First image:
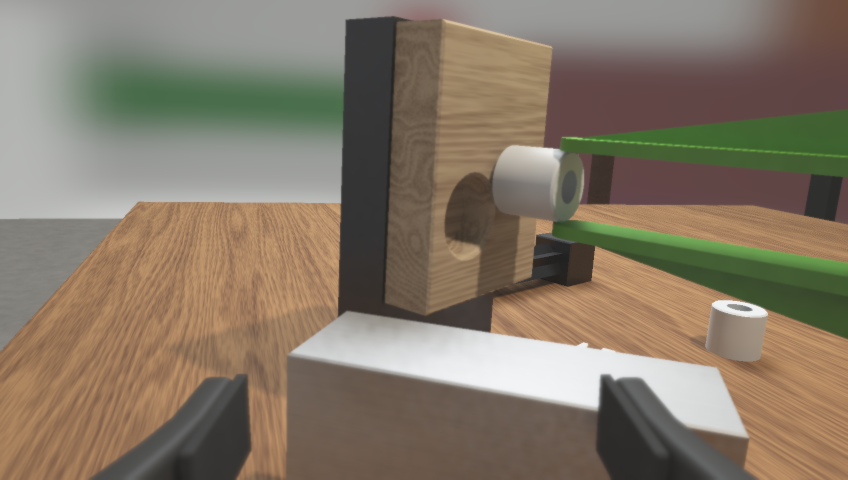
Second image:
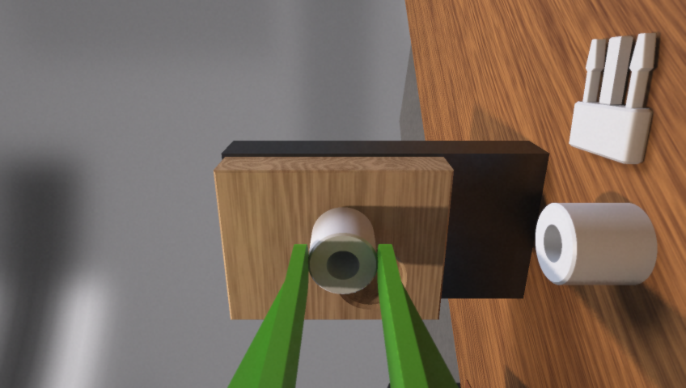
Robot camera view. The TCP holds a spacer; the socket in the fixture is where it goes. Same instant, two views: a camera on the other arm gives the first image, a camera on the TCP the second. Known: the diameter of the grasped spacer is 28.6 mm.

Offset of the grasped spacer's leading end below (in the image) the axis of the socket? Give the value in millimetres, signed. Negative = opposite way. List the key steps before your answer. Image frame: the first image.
Leading end at (510, 179), socket at (471, 216)
Gap along the axis ≈ 2.0 mm
Pushed straight in, it lands at (506, 179)
Its miss has a component of 42.5 px up in the image
Scale that way ≈ 2.47 px/mm
Offset = 42.5 / 2.47 = 17.2 mm
Answer: -17.2

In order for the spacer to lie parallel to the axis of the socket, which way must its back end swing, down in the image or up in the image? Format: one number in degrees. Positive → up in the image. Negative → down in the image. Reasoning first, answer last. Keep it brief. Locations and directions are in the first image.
Leading end at (510, 179)
20 mm back along its center line: (554, 185)
If it were straight, that would be at (554, 185)
The difference has a component of 0.0 px up in the image
At about 2.53 px/mm, that's 0.0 / 2.53 = 0.0 mm
Its back end leans asin(0.0 / 20) = 0° that way
Answer: 0

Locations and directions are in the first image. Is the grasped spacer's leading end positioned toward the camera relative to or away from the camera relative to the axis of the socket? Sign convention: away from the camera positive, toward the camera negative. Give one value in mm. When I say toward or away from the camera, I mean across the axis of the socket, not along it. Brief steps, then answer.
The first image: leading end at (510, 179), socket at (471, 216)
The second image: leading end at (342, 235), socket at (370, 279)
Let g be the gap along the axis, d the offset away from the first image's camera, and s the offset downward in the first image
s ≈ -17.2 mm
In the first image it looks 13.5 mm out along the axis: 0.84 g + 0.55 d + 0.02 s = 13.5
In the second image it looks -20.9 mm out along the axis: 0.54 g - 0.81 d + 0.23 s = -20.9
Solving: g = 1.9 mm, d = 22.2 mm
Answer: +22.2
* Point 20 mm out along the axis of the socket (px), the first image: (515, 224)
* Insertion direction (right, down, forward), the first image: [-0.78, -0.16, 0.61]
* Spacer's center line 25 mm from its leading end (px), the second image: (342, 263)
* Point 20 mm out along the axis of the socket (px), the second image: (373, 304)
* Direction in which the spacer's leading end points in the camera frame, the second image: [0.00, -0.36, 0.93]
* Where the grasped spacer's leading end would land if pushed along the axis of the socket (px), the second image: (342, 233)

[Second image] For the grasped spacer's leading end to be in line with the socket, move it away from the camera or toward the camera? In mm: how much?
Away, 25.6 mm

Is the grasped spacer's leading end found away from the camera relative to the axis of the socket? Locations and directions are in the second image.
No

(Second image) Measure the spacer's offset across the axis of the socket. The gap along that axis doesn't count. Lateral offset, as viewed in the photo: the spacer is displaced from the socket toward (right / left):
Left

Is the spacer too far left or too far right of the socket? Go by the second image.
left
